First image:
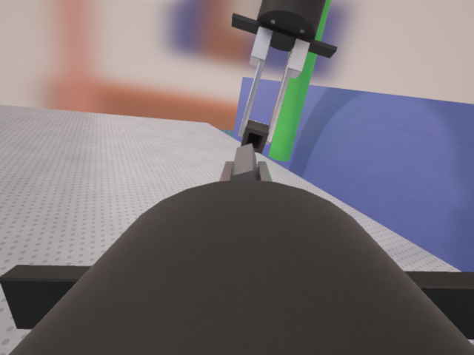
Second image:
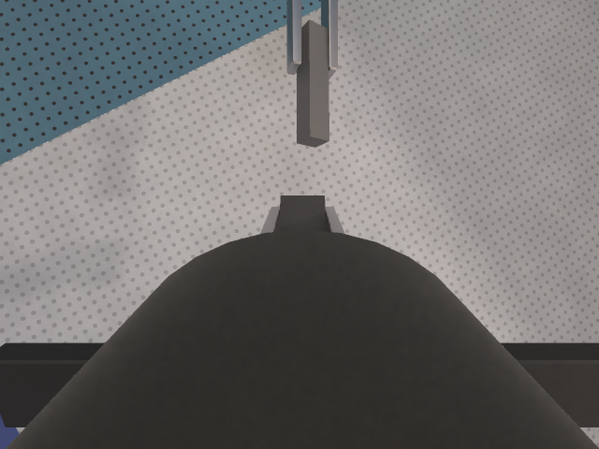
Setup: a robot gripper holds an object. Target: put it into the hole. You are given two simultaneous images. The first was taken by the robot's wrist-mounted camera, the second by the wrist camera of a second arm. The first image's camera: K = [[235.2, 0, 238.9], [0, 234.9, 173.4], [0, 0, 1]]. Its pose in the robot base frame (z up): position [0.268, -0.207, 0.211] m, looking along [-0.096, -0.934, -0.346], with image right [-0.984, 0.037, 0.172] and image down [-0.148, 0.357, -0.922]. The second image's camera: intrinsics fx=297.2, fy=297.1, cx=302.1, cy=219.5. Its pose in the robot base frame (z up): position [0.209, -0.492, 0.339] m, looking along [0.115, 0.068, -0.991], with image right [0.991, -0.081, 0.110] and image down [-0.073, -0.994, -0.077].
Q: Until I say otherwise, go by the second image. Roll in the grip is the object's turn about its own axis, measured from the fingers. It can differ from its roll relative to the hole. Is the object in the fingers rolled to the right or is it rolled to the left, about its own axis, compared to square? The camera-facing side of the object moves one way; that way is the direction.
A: right

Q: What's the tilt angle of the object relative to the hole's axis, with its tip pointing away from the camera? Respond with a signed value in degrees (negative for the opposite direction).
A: +7

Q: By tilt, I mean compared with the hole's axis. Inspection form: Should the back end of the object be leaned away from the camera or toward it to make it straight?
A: The back end should be leaned 7° away from the camera.

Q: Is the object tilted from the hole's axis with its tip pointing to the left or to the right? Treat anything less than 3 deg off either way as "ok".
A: ok

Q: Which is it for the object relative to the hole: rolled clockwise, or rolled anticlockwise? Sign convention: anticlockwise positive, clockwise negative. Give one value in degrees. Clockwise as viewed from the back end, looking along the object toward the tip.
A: +34

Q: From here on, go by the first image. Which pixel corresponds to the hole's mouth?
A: (254, 140)

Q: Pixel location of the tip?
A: (246, 152)

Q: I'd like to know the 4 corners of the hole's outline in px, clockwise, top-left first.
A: (249, 132), (263, 136), (258, 149), (245, 145)

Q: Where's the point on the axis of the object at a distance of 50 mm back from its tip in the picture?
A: (245, 170)

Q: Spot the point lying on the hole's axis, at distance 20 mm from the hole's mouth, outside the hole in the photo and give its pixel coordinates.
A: (253, 147)

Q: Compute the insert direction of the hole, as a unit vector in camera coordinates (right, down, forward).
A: [0.08, -0.45, 0.89]

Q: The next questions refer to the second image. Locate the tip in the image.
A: (312, 142)

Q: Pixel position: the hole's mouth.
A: (302, 201)

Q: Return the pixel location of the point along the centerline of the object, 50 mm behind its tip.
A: (312, 69)

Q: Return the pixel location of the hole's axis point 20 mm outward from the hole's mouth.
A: (302, 170)

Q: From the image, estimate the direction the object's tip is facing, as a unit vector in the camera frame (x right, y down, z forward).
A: [0.00, 1.00, -0.08]

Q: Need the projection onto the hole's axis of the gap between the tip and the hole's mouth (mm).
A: 40 mm

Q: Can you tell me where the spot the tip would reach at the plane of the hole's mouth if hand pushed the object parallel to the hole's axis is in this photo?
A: (313, 201)

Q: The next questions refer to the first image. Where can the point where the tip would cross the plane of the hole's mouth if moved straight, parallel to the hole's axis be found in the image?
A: (248, 139)
